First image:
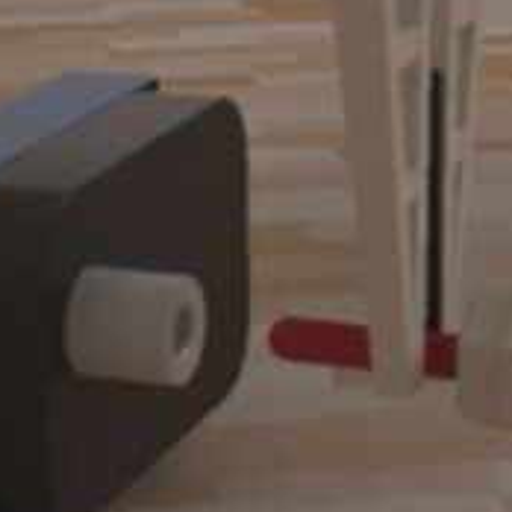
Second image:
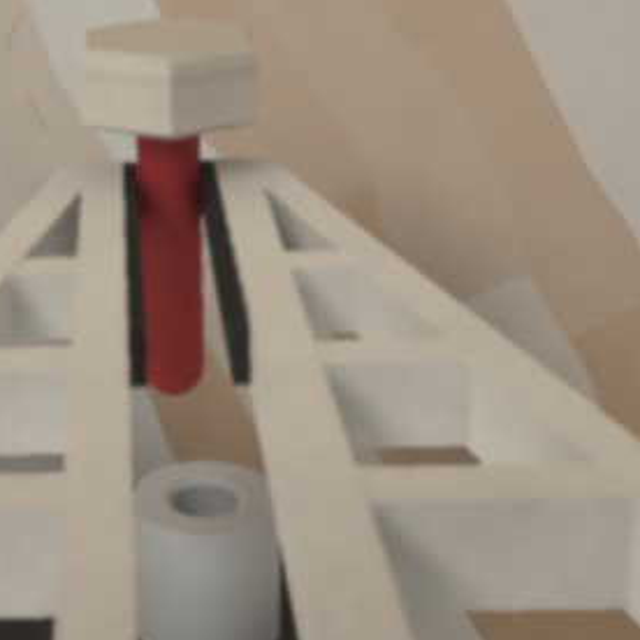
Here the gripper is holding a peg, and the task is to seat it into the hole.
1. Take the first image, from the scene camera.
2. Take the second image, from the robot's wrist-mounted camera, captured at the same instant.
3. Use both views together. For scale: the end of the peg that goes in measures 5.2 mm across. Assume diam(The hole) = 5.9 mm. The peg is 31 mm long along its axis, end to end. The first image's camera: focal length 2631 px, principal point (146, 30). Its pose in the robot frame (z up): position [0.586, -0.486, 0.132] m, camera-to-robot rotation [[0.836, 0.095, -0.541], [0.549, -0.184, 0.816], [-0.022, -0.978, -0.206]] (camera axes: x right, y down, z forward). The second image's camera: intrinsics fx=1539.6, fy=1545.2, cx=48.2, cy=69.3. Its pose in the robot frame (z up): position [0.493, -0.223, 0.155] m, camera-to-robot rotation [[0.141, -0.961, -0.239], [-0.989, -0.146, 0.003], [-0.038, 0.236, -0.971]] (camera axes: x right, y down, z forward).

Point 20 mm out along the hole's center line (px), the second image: (200, 276)
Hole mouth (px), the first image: (184, 331)
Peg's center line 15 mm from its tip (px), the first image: (393, 350)
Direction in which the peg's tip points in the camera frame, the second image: [0.04, 0.97, 0.23]
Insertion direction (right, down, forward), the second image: [0.04, 0.97, 0.23]
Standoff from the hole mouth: 10 mm
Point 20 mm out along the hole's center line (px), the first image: (348, 349)
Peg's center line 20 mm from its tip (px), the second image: (168, 165)
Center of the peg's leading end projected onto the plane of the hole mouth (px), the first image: (192, 328)
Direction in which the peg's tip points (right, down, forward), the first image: [-0.92, -0.06, 0.38]
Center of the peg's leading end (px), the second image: (174, 391)
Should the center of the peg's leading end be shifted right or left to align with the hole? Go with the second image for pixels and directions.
Right
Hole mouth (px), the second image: (204, 496)
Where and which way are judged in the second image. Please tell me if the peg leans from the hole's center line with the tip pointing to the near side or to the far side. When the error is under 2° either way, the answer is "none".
none
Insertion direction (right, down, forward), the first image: [-0.92, -0.06, 0.38]
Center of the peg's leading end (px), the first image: (269, 336)
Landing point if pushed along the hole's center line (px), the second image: (176, 494)
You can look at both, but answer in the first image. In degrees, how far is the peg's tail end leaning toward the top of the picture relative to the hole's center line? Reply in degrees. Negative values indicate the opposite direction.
0
